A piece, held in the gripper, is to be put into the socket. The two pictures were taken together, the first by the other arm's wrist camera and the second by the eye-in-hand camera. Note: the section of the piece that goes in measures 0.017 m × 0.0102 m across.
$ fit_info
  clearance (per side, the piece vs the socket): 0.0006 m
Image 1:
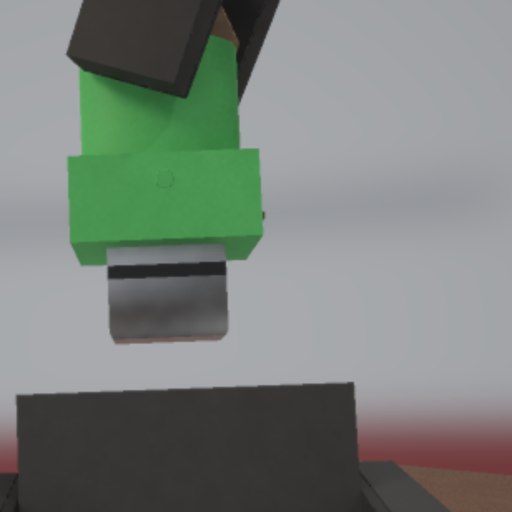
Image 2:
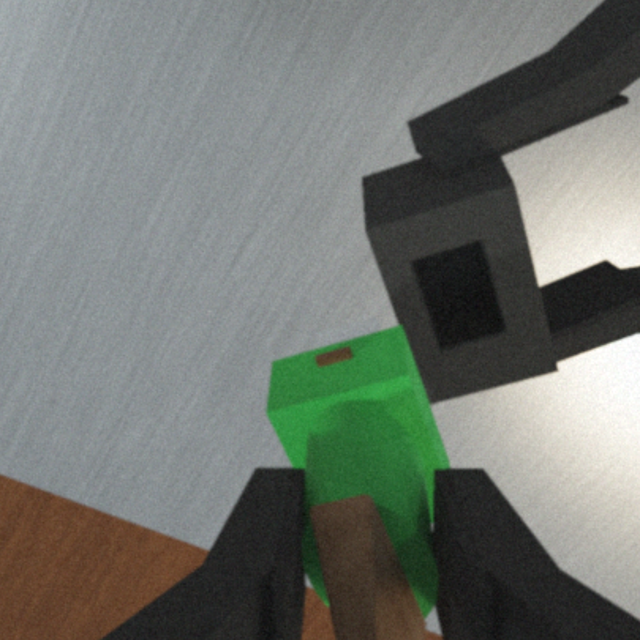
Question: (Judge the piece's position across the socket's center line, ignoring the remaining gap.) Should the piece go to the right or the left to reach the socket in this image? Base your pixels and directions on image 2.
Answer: The right
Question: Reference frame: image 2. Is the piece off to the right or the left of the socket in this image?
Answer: The left
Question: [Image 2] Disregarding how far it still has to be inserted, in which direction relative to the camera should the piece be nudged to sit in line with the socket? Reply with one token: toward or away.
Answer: toward
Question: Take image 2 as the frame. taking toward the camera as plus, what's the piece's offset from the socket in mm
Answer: -5 mm
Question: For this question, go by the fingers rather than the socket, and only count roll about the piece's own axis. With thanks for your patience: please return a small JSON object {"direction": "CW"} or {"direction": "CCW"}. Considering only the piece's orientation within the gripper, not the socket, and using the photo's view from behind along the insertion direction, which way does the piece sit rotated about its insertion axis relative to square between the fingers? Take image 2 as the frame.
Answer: {"direction": "CCW"}
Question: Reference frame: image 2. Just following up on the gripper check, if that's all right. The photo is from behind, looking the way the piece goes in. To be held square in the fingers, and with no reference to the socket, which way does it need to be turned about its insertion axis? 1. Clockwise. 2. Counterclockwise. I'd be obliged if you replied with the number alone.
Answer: 1
